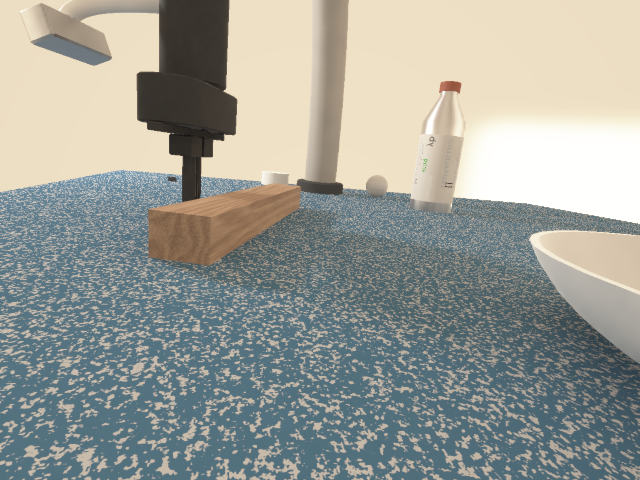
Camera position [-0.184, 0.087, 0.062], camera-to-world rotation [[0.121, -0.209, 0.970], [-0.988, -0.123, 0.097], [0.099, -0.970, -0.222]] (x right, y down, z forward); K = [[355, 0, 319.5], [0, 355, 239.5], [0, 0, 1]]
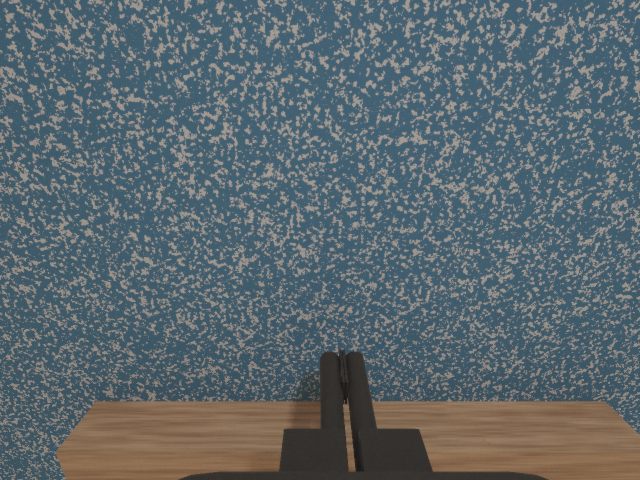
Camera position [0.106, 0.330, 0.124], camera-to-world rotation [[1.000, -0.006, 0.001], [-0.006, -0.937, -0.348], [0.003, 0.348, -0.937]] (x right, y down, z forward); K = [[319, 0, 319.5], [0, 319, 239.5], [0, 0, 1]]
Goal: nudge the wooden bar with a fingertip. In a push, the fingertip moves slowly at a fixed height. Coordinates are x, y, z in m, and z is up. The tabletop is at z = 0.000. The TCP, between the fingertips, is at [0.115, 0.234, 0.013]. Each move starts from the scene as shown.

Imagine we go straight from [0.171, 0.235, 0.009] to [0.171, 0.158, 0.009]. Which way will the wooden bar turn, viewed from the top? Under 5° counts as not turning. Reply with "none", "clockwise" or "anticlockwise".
clockwise

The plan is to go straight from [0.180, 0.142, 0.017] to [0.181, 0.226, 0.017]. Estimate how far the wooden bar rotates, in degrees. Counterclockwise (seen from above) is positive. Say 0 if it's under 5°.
28

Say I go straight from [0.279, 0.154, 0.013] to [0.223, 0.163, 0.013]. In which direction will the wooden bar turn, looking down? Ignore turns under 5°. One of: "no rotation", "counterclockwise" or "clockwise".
no rotation
